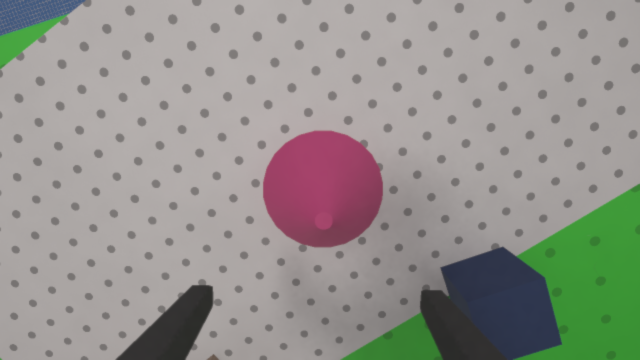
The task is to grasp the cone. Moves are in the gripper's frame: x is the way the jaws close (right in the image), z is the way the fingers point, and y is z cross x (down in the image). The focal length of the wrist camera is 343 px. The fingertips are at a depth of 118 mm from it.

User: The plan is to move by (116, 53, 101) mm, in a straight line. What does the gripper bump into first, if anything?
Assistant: The cube

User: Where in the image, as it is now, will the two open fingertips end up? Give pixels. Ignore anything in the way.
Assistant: (437, 292) and (544, 294)

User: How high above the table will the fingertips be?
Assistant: 24 mm
